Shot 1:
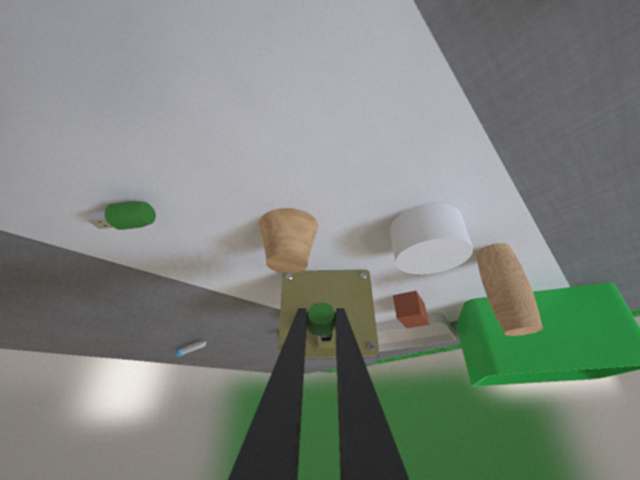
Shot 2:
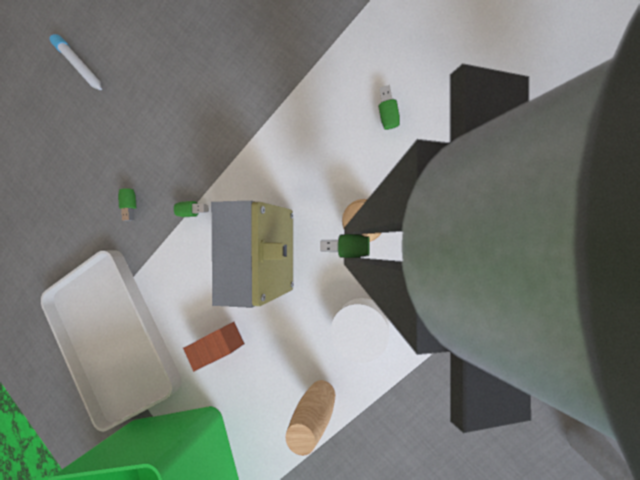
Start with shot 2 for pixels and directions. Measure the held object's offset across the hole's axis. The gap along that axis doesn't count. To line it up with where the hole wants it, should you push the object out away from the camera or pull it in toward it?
Push out
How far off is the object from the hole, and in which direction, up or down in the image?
3.5 mm up
